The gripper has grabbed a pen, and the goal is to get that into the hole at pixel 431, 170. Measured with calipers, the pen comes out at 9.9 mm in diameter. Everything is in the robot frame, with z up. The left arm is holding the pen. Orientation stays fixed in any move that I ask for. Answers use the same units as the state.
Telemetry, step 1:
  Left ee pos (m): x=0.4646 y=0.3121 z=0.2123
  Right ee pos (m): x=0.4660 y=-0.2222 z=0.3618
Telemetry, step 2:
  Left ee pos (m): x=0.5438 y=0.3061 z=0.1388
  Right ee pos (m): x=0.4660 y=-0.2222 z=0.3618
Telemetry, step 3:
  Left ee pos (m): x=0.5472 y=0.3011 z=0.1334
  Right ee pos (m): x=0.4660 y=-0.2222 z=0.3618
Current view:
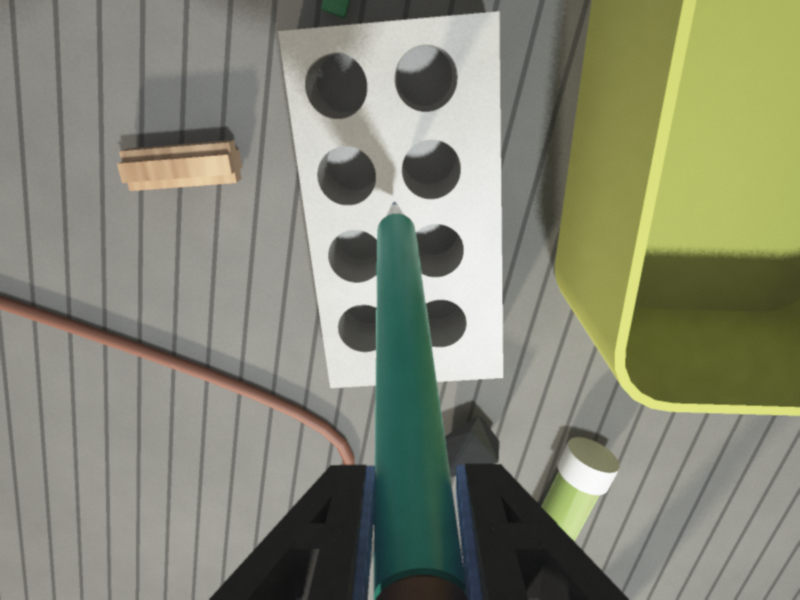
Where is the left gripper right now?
x=0.5472 y=0.3011 z=0.1334
